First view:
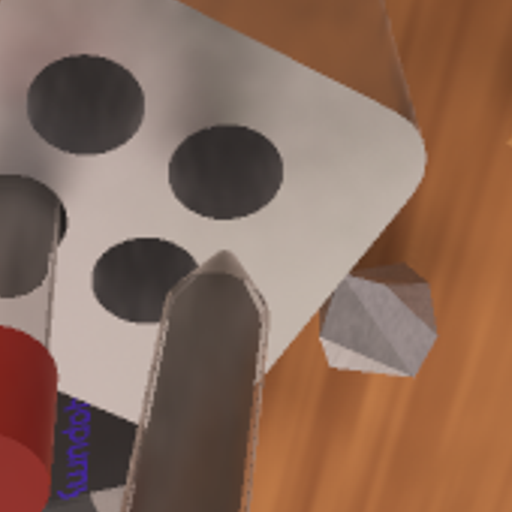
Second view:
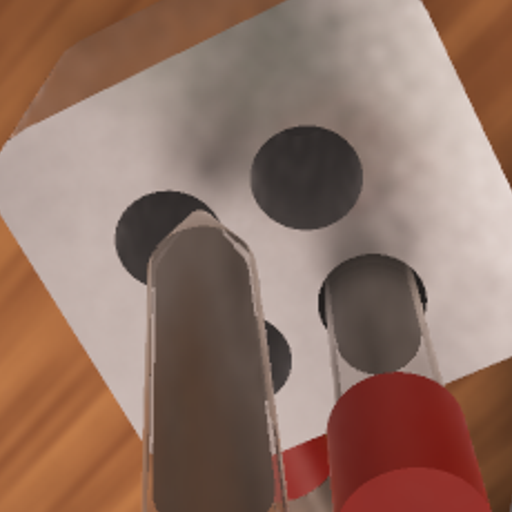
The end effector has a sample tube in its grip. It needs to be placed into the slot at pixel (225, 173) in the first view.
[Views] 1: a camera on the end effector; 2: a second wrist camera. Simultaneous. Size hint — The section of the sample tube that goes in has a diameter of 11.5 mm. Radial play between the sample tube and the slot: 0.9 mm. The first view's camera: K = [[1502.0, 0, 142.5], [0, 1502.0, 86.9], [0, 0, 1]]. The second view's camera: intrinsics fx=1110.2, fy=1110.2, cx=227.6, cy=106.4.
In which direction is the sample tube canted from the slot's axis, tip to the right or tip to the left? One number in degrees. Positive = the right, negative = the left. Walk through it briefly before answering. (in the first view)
Tip at (225, 260)
30 mm back along its center line: (196, 440)
If it were straight, that would be at (238, 455)
The difference has a component of 40.9 px to the left
At about 10.41 px/mm, that's 40.9 / 10.41 = 3.9 mm
Its rear end leans asin(3.9 / 30) = 7° that way, so its tip points to the right
Answer: +7
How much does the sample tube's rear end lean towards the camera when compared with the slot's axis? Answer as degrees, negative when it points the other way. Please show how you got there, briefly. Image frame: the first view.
Tip at (225, 260)
30 mm back along its center line: (196, 440)
If it were straight, that would be at (238, 455)
The difference has a component of 15.4 px nearer to the camera
At about 7.54 px/mm, that's 15.4 / 7.54 = 2.0 mm
Its rear end leans asin(2.0 / 30) = 4° that way, so its tip points further from the camera
Answer: +4
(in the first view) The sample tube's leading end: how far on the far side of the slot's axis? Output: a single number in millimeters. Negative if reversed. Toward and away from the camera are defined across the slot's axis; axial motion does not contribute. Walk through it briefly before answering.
The first view: tip at (225, 260), slot at (225, 173)
The second view: tip at (199, 221), slot at (169, 241)
Let g be the gap along the axis, d the offset away from the first view's camera, and s the offset to the right in the first view
s ≈ -0.8 mm
In the first view it looks 9.9 mm out along the axis: 0.57 g + 0.82 d = 9.9
In the second view it looks -2.8 mm out along the axis: 0.44 g - 0.86 d - 0.27 s = -2.8
Solving: g = 7.1 mm, d = 7.1 mm
Answer: +7.1
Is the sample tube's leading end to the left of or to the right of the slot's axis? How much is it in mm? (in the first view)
Left, 0.8 mm
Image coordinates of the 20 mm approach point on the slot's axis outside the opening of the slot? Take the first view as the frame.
(234, 284)
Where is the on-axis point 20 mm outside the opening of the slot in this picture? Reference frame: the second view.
(153, 325)
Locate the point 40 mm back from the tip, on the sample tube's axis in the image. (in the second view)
(213, 482)
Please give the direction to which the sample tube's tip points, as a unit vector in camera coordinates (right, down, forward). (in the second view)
[-0.05, -0.43, 0.90]
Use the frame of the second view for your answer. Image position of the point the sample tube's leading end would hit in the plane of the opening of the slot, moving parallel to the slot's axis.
(202, 196)
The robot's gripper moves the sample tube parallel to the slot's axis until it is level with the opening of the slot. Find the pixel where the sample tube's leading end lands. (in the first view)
(222, 223)
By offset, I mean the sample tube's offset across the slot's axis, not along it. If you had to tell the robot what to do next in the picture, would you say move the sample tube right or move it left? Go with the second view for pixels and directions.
I'd say move it left.
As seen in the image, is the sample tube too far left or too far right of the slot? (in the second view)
Too far right
